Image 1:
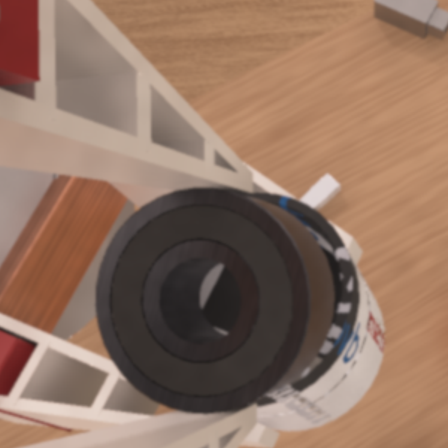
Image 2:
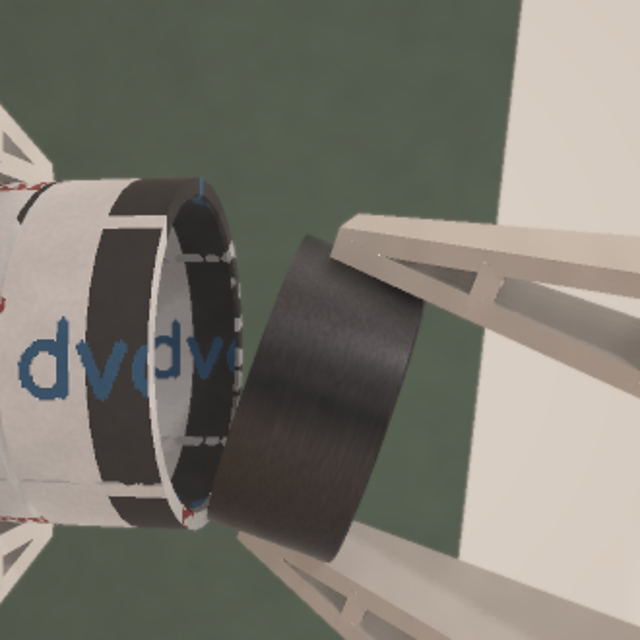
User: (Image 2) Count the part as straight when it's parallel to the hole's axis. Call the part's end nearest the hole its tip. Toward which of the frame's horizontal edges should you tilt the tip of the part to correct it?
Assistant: Toward the bottom edge

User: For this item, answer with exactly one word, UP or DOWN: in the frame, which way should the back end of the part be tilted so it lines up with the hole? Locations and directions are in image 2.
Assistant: UP

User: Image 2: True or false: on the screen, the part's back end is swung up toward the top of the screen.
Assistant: False

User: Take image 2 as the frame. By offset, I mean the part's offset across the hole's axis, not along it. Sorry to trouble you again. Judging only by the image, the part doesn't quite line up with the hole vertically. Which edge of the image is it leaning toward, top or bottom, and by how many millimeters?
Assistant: Bottom, 3.0 mm

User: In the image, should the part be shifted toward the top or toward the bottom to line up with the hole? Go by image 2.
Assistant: Toward the top

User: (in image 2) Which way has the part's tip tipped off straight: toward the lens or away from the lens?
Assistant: Toward the lens, by 8°.

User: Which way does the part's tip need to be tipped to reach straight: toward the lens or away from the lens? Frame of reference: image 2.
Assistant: Away from the lens, by 8°.

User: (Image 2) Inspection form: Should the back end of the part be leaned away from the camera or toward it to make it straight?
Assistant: The back end should be leaned 8° toward the camera.

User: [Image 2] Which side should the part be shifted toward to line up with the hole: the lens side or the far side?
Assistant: the lens side
